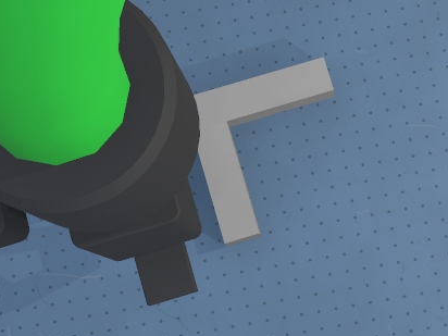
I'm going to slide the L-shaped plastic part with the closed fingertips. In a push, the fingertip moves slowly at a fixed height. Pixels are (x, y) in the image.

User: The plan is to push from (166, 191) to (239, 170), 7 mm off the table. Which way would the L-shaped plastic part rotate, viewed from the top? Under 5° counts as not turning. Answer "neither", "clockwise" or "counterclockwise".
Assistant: counterclockwise
